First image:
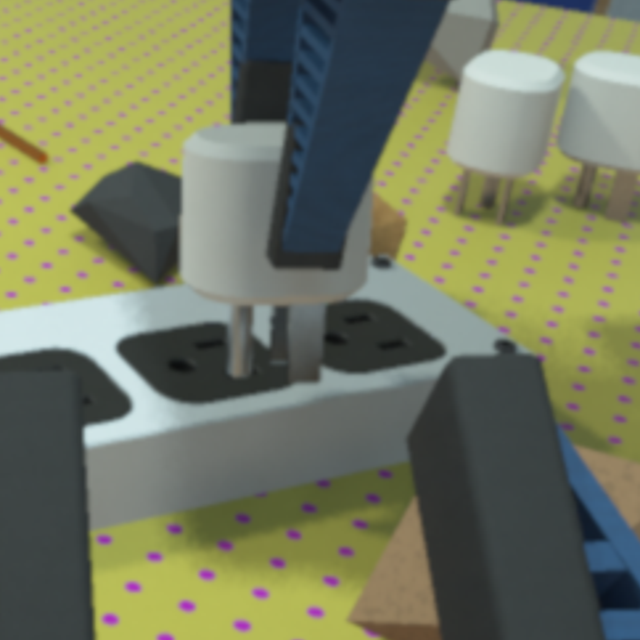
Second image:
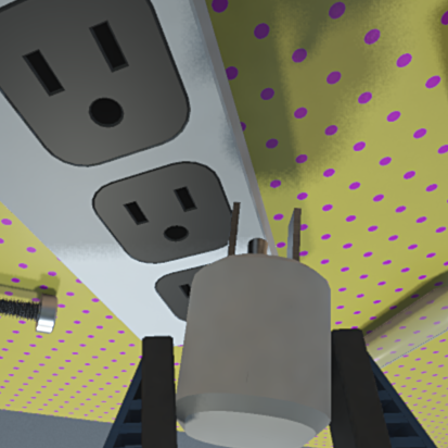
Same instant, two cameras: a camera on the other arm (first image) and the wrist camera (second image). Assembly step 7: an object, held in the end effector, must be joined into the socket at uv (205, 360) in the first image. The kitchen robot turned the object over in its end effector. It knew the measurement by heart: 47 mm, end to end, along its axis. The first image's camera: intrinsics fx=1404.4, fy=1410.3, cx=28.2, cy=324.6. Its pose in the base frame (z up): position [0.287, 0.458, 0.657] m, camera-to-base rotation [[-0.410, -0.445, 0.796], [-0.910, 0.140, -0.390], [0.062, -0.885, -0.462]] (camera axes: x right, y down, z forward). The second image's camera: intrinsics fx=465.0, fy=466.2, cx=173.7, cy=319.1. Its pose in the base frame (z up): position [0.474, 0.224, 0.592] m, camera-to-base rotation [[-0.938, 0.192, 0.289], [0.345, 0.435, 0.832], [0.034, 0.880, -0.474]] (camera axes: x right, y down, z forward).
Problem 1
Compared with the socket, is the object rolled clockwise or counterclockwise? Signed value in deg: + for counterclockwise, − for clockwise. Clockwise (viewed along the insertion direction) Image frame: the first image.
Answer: -19
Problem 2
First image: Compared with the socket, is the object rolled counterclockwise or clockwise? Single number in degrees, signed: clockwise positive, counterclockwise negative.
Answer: 19
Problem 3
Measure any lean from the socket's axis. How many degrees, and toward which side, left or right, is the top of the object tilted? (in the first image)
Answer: 6 degrees, left
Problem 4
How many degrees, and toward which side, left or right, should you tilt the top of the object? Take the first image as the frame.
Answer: 6 degrees, right
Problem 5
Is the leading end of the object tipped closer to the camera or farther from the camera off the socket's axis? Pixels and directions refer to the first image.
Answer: closer
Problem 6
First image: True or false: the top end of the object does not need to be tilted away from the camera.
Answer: True
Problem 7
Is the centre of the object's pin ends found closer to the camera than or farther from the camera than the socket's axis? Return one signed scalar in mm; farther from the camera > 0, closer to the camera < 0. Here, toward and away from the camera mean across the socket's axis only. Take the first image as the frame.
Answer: -18.3
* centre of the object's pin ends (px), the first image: (268, 373)
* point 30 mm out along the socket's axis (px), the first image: (223, 229)
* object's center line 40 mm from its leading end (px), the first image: (277, 170)
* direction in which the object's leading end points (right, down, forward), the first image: [0.01, 0.95, 0.31]
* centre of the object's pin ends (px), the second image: (261, 227)
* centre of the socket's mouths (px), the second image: (168, 219)
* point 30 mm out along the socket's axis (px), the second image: (172, 326)
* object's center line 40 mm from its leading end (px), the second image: (248, 398)
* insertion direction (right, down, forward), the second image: [-0.03, -0.88, 0.47]
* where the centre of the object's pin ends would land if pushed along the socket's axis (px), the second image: (256, 196)
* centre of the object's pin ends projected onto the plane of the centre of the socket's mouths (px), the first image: (261, 413)
